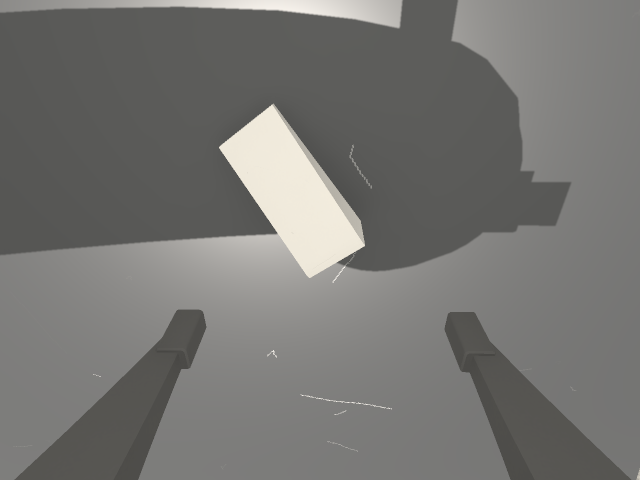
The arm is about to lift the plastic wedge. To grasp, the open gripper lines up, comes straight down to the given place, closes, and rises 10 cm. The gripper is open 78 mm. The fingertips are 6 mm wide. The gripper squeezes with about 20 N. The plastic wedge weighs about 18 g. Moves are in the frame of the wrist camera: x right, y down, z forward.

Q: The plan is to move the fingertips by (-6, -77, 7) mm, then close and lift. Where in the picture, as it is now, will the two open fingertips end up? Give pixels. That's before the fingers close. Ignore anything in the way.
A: (195, 93) and (422, 92)

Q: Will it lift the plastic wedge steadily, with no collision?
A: No

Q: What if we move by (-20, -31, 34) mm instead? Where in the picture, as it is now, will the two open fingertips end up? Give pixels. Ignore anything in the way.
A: (183, 228) and (369, 229)

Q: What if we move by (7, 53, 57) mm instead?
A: (257, 403) and (419, 405)
